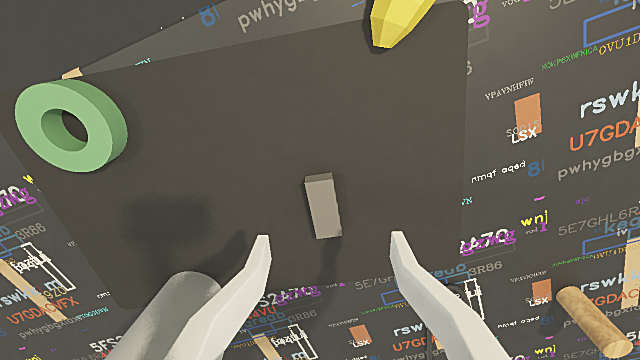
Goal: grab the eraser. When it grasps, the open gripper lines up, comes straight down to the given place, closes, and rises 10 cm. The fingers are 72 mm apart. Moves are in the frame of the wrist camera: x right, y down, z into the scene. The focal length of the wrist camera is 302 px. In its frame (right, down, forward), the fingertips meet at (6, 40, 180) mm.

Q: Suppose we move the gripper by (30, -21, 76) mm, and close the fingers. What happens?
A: A finger hits the eraser on the way in.

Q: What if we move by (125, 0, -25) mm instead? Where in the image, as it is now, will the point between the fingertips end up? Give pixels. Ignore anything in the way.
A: (574, 256)

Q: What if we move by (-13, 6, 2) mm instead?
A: (308, 255)

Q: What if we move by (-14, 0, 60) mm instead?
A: (309, 229)

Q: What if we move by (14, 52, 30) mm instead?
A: (348, 311)

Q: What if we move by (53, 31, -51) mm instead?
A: (457, 344)

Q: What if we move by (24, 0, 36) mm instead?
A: (361, 235)

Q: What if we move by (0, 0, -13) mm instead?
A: (330, 251)

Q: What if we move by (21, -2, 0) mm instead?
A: (365, 242)
